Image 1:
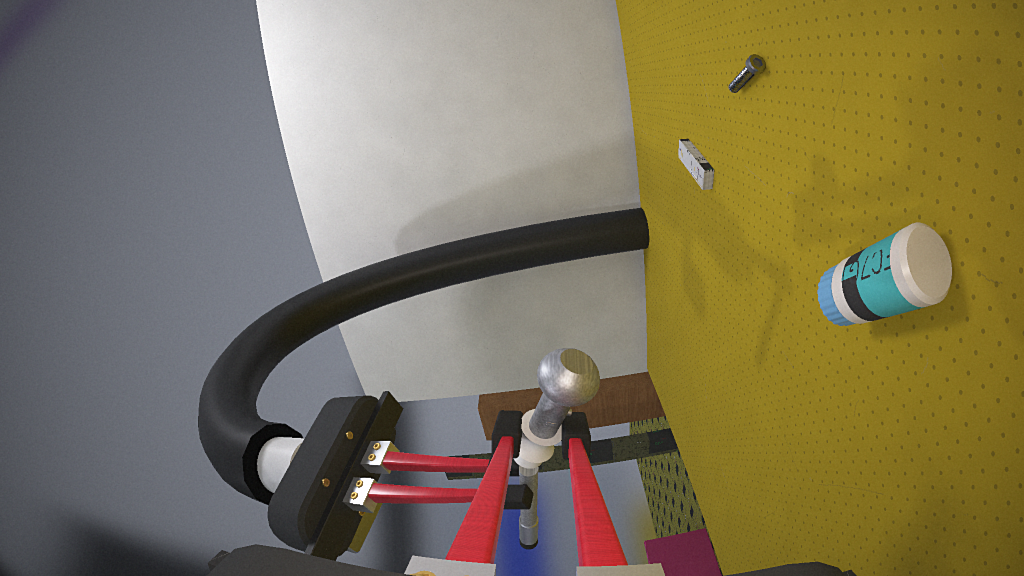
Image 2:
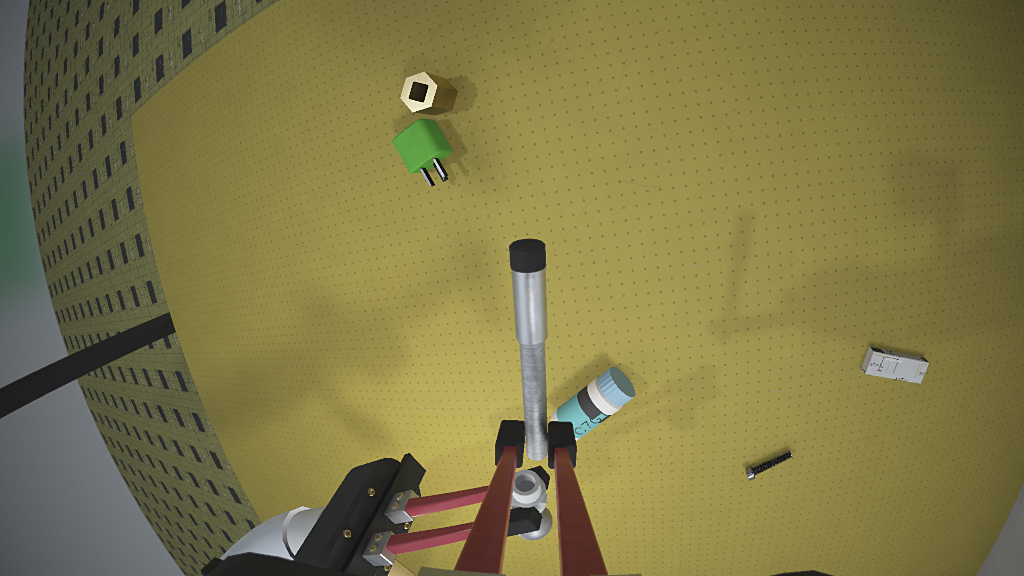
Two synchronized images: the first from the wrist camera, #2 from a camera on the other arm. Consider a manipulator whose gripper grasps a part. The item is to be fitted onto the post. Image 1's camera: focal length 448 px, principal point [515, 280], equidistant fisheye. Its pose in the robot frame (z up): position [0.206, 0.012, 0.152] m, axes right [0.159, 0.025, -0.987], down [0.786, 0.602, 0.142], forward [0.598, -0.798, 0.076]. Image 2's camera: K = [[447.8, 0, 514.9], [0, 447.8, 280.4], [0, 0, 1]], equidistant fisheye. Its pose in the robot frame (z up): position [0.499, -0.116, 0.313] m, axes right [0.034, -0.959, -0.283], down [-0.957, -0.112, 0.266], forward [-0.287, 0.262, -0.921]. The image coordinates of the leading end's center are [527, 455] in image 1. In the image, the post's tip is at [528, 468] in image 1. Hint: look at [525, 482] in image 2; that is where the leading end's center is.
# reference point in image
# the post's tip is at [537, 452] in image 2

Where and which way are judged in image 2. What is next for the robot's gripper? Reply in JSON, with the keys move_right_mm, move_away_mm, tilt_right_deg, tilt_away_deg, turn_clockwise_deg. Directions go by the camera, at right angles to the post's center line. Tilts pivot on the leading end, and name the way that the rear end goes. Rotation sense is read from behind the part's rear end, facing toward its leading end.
{"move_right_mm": 5.7, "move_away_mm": -1.2, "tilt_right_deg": -2, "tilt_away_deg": -16, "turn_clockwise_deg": 0}
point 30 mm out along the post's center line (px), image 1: [528, 428]
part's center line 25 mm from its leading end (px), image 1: [546, 420]
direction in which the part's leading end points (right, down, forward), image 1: [-0.25, 0.78, 0.57]
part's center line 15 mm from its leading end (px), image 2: [527, 495]
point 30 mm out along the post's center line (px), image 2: [539, 498]
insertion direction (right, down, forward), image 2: [-0.06, -0.92, -0.40]
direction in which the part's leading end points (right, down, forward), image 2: [-0.09, -0.77, -0.63]
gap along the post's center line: 19 mm
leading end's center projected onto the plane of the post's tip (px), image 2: [522, 451]
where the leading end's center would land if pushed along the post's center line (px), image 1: [527, 479]

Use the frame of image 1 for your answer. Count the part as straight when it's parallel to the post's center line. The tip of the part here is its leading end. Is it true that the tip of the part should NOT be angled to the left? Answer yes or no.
yes

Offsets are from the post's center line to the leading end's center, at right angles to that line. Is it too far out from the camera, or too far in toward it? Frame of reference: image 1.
Too far in toward the camera, 6 mm.

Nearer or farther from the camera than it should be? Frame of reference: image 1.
nearer
